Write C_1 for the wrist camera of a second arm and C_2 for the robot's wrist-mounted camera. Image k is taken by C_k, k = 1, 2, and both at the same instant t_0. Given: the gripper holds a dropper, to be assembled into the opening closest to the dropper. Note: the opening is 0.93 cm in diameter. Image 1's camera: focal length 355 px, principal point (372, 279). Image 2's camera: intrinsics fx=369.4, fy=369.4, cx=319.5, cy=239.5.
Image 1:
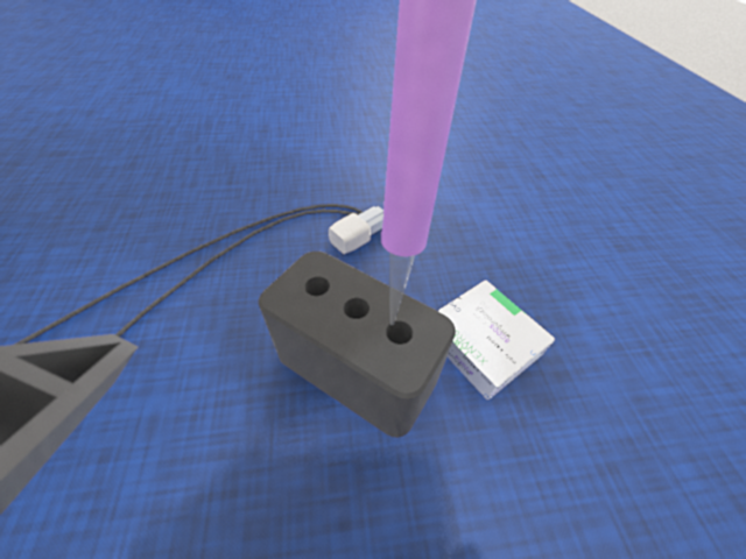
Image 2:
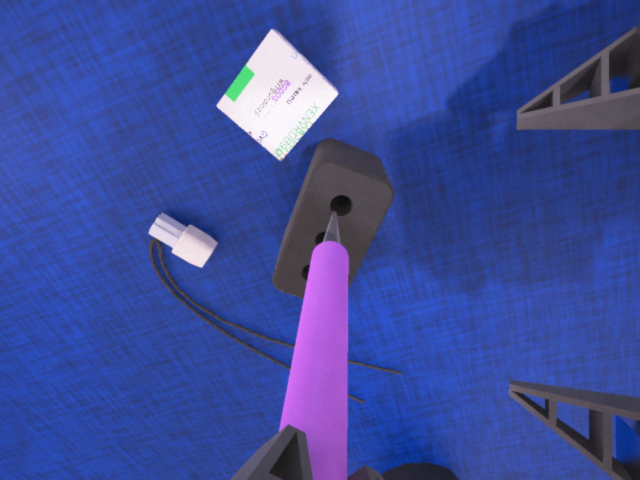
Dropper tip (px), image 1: (392, 323)
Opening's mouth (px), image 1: (399, 332)
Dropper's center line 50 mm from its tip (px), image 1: (409, 202)
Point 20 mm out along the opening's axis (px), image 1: (405, 296)
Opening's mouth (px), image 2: (341, 205)
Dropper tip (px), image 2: (334, 212)
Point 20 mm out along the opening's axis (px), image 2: (342, 226)
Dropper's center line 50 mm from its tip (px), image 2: (328, 277)
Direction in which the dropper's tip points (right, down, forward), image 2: [0.07, -0.45, 0.89]
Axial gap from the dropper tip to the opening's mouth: 0.4 mm
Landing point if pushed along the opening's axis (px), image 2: (334, 212)
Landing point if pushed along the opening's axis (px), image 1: (392, 323)
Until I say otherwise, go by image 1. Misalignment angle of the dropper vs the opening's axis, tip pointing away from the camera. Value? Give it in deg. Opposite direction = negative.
-2
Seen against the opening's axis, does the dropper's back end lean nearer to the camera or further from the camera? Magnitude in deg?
Further, 2°
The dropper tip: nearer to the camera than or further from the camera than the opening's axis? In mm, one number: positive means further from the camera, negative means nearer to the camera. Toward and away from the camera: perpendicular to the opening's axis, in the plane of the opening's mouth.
2.9
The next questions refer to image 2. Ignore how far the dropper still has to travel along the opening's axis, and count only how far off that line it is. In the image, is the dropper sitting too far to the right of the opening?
No
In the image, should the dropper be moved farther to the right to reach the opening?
Yes
